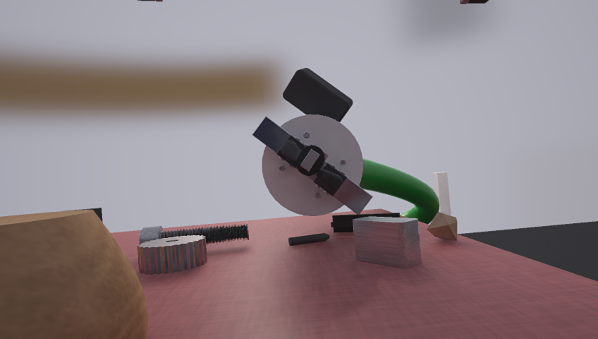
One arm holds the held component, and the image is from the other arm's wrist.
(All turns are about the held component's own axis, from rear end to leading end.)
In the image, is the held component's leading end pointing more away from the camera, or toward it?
Toward
